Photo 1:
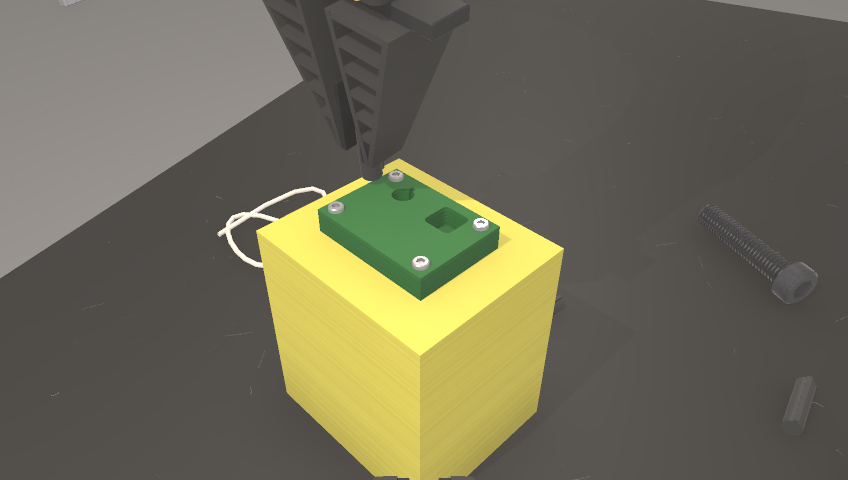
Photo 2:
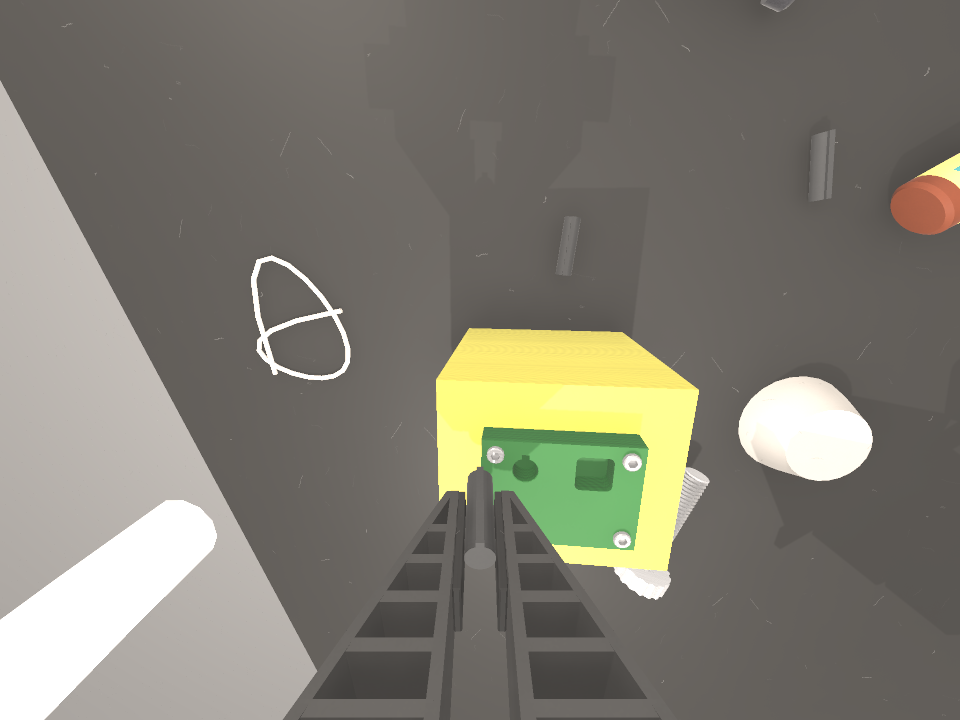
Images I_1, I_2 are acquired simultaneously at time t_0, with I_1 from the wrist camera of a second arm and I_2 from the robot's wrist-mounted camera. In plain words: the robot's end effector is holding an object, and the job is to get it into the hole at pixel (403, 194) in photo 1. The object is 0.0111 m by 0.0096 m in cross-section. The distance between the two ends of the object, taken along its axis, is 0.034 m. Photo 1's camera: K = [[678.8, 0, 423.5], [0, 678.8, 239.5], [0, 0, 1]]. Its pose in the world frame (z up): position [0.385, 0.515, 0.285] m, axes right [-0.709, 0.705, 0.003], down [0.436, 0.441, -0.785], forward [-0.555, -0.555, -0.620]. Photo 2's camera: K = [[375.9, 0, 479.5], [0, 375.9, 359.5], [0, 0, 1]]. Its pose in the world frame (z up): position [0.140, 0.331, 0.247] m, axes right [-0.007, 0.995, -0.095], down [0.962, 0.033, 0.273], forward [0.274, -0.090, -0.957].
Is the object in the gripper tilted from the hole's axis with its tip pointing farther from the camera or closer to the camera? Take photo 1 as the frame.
farther

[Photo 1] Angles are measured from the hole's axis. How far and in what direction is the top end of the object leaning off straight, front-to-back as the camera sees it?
9.4° toward the camera

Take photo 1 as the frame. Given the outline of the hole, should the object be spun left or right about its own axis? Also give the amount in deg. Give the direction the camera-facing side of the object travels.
0.0 degrees

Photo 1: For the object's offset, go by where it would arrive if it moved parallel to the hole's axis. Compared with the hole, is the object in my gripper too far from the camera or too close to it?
It's too far from the camera.

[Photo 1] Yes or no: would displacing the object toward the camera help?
Yes

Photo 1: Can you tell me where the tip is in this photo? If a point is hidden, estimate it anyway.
(372, 173)

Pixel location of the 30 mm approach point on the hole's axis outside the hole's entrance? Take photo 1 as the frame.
(401, 132)

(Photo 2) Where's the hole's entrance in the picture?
(525, 470)

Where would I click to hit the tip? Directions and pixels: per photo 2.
(479, 479)

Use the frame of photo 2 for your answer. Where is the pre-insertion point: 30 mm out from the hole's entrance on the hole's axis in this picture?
(527, 524)

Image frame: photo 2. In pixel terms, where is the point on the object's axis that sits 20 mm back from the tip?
(479, 521)

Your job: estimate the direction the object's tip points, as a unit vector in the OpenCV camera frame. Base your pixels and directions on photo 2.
[0.00, -0.41, 0.91]

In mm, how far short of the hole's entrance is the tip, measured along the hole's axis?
3.8 mm

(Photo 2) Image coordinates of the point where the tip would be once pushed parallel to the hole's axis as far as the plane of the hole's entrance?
(480, 473)

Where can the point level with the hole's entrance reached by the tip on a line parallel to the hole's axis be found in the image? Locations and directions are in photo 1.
(372, 180)

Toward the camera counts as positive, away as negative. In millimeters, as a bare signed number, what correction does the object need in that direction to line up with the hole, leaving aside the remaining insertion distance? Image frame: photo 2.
3.1

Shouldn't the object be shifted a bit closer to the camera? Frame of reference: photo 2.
Yes

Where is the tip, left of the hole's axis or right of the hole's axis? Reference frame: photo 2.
left

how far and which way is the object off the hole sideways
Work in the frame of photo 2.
17.0 mm left
